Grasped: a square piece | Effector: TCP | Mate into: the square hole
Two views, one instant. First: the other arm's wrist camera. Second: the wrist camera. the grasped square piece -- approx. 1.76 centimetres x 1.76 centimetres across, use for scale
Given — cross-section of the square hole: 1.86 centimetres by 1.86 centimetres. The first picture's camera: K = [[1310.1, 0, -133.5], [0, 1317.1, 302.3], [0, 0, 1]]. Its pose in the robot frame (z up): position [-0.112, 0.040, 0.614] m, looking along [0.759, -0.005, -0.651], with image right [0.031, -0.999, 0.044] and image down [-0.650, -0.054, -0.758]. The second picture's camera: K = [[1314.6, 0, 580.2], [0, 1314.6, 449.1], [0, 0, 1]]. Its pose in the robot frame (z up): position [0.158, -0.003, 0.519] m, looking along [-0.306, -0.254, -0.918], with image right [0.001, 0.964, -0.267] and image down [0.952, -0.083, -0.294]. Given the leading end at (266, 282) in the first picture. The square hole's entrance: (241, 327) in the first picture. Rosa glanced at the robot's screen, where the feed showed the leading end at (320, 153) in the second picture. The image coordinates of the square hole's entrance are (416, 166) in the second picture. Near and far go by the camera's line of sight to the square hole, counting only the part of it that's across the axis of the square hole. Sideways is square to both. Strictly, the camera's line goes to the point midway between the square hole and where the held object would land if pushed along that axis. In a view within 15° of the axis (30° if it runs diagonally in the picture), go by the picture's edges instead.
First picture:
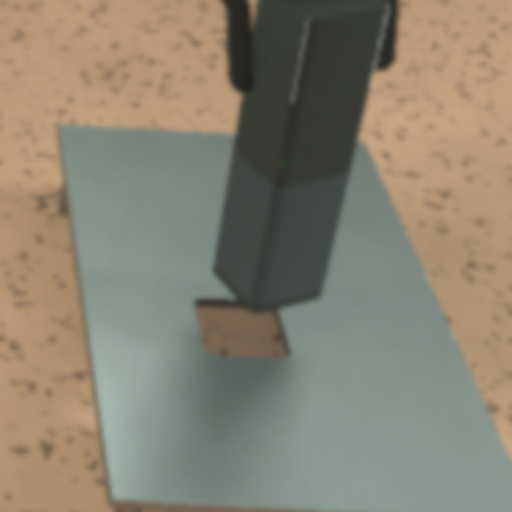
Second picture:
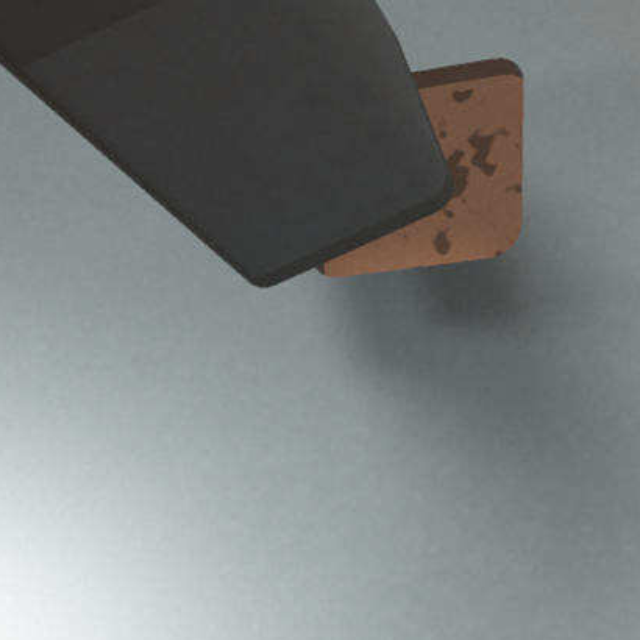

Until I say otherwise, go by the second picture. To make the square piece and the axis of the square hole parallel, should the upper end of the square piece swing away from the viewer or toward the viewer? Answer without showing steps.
Away
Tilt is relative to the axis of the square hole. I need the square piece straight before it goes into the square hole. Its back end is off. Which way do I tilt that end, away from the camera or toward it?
Away from the camera.
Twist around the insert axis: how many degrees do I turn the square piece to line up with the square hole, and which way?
21°, clockwise
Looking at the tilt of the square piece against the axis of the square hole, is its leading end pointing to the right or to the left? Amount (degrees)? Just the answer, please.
2 deg left
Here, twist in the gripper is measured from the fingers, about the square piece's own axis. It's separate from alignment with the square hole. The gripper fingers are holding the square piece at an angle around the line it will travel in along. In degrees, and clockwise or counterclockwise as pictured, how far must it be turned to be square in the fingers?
21 degrees, clockwise
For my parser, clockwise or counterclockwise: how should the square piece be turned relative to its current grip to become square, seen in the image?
clockwise
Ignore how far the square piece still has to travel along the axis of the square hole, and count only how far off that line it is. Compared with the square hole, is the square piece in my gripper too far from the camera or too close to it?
It's too close to the camera.
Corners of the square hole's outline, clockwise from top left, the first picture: (191, 297), (275, 301), (293, 359), (205, 354)
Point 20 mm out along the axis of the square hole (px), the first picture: (263, 254)
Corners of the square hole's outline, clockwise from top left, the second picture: (321, 87), (524, 53), (521, 254), (308, 281)
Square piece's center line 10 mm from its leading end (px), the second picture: (265, 85)
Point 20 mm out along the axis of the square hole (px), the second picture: (307, 25)
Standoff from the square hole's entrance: 0.97 cm
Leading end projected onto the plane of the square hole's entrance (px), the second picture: (373, 212)
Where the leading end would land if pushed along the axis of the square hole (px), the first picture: (255, 316)
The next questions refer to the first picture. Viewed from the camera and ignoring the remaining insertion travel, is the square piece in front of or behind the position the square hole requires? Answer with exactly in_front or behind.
behind
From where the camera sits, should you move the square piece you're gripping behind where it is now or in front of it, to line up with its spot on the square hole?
In front
